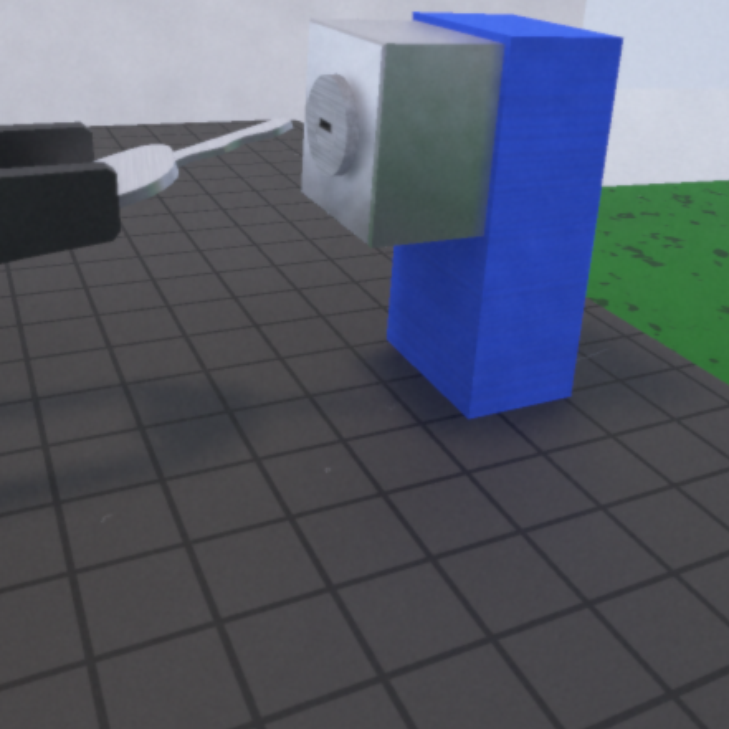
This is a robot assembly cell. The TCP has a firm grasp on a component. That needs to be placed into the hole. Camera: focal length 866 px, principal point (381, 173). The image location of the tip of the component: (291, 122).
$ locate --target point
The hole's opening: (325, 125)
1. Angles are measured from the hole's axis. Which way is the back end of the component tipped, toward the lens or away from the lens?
Away from the lens

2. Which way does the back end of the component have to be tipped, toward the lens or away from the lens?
Toward the lens

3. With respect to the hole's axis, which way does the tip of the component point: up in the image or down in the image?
up

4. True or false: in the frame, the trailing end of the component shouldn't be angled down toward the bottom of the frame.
True

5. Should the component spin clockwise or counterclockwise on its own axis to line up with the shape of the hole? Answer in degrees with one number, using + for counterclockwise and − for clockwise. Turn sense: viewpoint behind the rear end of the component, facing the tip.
2
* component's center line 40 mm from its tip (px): (119, 178)
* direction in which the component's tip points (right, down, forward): [0.93, -0.32, 0.17]
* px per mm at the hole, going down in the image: 4.3
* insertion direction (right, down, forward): [0.89, -0.06, 0.45]
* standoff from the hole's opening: 8 mm
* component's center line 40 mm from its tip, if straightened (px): (111, 129)
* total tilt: 22 degrees
